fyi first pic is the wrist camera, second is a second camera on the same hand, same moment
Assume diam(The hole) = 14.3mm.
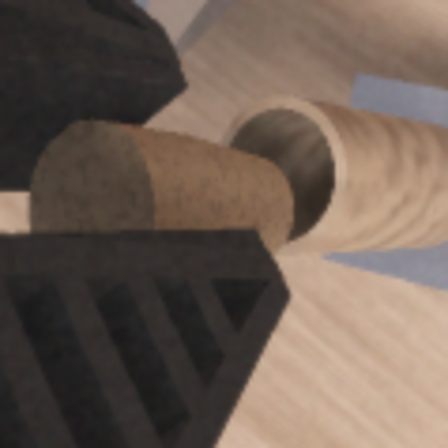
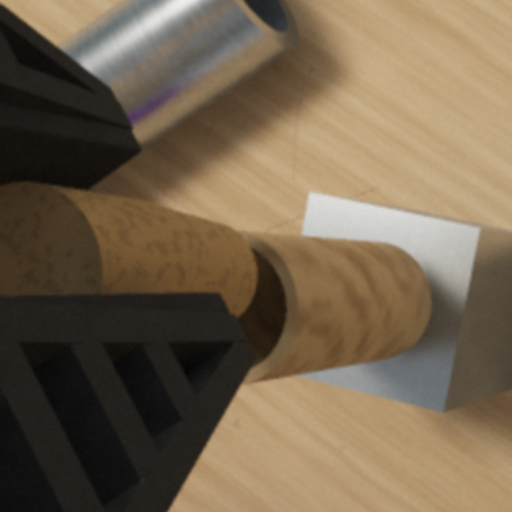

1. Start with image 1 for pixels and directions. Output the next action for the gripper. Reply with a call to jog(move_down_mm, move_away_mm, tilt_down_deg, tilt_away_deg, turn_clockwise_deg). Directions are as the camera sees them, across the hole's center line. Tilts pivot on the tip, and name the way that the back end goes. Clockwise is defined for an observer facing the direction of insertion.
jog(-3.6, -0.6, 0, 0, 0)
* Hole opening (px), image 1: (277, 175)
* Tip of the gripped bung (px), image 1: (248, 209)
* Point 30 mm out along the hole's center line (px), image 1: (89, 164)
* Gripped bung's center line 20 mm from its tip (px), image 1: (124, 208)
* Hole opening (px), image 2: (226, 308)
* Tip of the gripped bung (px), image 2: (209, 274)
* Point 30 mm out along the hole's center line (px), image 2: (7, 318)
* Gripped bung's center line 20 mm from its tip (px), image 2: (67, 273)
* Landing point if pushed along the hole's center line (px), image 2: (233, 275)
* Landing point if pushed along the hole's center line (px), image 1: (271, 209)
